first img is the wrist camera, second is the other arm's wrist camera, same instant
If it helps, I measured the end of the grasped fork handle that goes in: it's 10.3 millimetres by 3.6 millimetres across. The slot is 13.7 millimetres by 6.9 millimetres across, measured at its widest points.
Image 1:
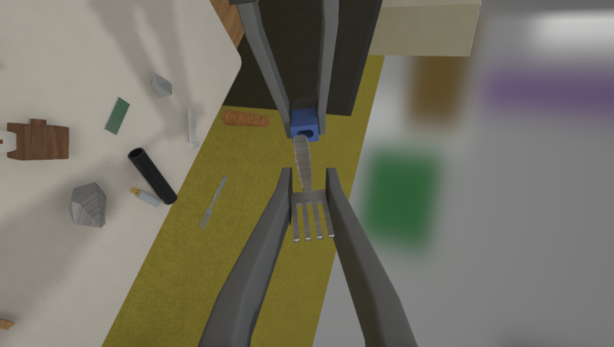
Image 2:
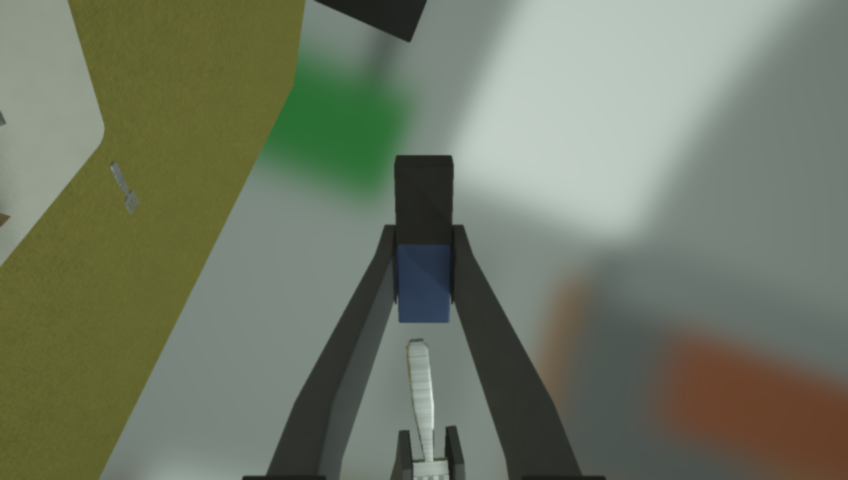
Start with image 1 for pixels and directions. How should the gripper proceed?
Swing the grasped fork handle's rear end 4° to the left, pivoting on its leading end. Move the grasped fork handle 3.9 mm to the right and 3.6 mm further from the camera. Then push it straight in.

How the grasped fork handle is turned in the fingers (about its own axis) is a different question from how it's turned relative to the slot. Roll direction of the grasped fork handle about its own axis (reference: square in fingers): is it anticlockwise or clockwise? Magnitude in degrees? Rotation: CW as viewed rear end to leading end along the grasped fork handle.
5° anticlockwise
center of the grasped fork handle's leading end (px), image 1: [299, 136]
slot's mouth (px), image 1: [304, 134]
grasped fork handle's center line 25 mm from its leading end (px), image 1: [301, 151]
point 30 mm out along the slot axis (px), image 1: [304, 152]
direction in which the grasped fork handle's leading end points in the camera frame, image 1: [-0.08, -0.51, 0.86]
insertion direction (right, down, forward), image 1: [0.00, -0.53, 0.85]
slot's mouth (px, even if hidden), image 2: [423, 312]
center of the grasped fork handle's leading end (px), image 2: [416, 340]
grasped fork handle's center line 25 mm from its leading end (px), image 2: [420, 384]
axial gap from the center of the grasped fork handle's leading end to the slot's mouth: 11.4 mm
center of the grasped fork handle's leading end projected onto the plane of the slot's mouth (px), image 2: [416, 318]
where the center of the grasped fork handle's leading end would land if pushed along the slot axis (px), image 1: [300, 129]

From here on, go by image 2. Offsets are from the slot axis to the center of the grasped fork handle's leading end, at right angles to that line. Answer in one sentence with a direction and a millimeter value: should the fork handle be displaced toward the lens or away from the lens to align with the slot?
It should be displaced 4.1 mm away from the lens.

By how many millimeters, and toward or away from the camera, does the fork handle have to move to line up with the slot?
4.1 mm away from the camera.
